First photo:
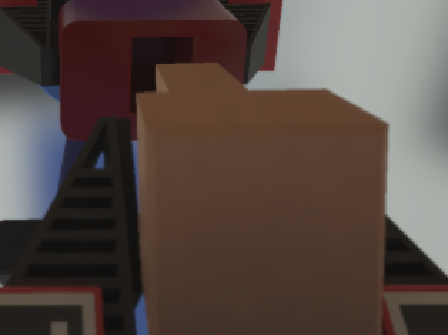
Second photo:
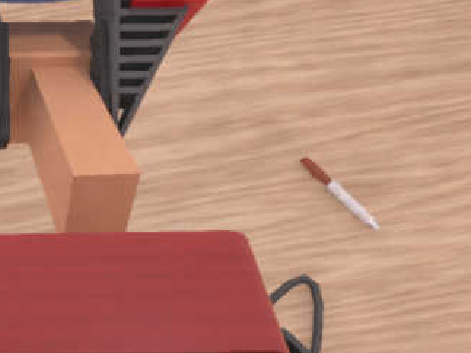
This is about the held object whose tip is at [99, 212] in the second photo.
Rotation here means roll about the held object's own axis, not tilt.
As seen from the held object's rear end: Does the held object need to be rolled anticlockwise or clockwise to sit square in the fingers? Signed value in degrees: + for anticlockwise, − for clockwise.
-2
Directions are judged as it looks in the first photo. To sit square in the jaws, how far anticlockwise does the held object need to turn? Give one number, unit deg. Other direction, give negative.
-2
